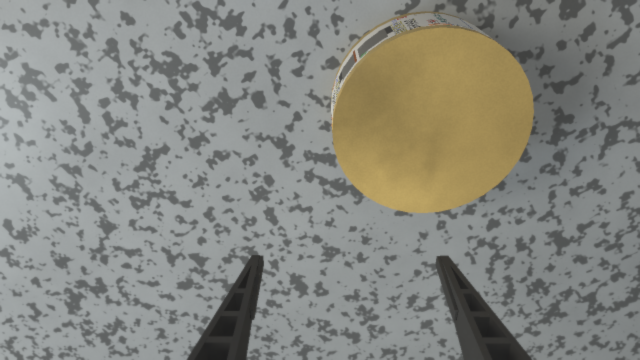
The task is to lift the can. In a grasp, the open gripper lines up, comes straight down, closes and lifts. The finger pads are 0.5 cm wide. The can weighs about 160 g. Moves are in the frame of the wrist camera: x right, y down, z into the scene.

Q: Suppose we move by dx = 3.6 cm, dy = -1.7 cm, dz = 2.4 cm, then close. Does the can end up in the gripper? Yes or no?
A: No
